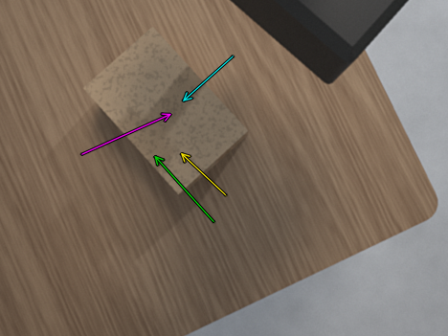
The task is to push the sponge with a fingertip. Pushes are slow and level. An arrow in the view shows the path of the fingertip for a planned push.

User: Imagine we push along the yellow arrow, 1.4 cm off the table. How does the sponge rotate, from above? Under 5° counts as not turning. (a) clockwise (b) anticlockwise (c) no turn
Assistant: a
